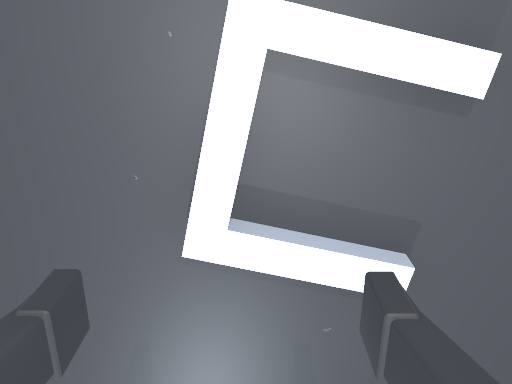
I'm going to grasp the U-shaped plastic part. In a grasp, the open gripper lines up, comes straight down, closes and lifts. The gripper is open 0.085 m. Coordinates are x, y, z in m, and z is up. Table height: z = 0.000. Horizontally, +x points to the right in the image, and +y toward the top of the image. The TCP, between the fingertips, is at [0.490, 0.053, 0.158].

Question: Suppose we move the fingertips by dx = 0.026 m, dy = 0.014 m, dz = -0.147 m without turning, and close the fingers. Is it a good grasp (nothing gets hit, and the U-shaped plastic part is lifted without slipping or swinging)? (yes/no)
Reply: no
